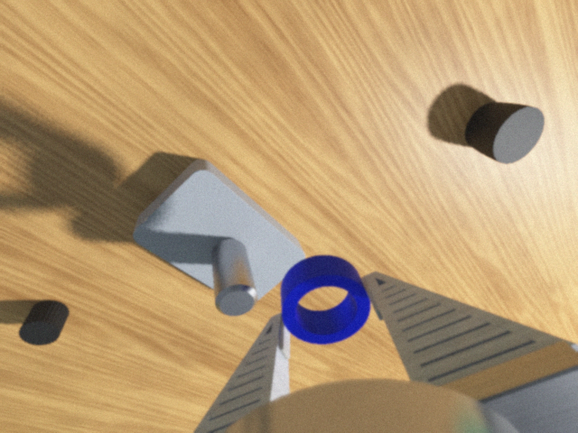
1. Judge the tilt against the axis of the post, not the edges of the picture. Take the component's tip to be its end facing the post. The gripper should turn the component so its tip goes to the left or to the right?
So the tip goes to the left.
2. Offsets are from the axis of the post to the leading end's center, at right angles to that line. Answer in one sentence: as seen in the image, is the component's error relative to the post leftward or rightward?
Its error is rightward.
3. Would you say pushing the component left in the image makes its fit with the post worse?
No
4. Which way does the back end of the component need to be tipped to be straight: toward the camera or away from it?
The back end needs to be tipped away from the camera.
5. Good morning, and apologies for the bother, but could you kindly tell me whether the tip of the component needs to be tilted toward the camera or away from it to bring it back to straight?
Toward
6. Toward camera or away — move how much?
8.6 mm away from the camera.
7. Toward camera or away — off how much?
8.6 mm toward the camera.
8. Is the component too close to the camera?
Yes.
